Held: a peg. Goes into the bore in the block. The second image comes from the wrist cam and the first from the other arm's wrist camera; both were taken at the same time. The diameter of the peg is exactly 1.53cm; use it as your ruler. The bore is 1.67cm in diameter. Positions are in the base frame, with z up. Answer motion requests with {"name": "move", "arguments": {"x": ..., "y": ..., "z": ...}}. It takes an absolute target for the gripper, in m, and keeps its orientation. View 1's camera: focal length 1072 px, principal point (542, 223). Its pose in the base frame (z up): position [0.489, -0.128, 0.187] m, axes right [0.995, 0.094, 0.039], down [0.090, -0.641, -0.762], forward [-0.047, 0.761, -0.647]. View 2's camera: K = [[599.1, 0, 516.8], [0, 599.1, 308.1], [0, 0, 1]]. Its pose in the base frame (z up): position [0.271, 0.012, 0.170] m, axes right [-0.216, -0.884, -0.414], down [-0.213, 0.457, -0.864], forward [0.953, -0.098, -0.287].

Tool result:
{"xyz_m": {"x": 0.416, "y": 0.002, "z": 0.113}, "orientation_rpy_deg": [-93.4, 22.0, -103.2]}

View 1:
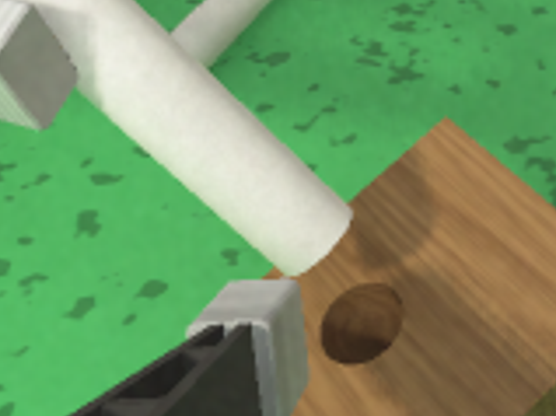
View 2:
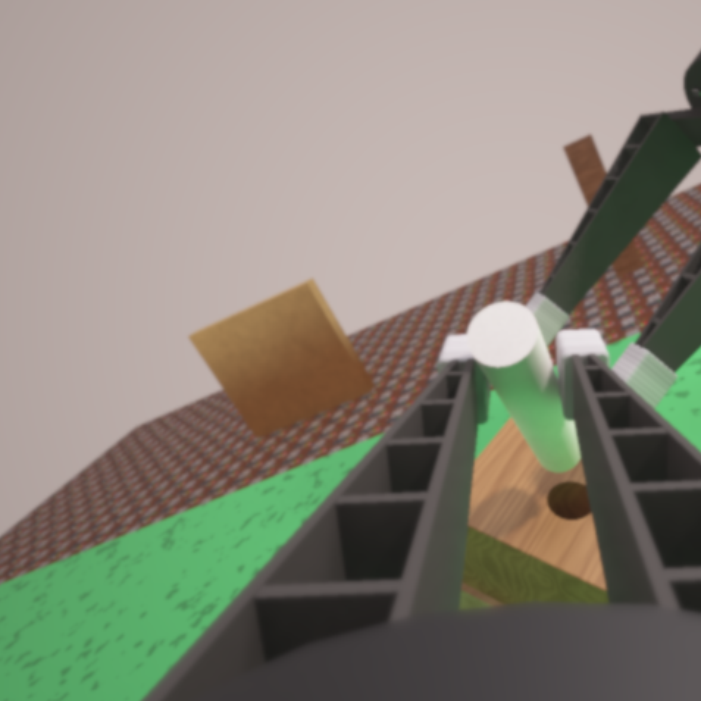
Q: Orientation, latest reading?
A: [-93.4, 22.0, -103.2]
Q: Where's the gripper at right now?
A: {"x": 0.416, "y": 0.002, "z": 0.113}
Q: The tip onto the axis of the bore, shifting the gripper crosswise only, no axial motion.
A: {"name": "move", "arguments": {"x": 0.414, "y": -0.001, "z": 0.111}}
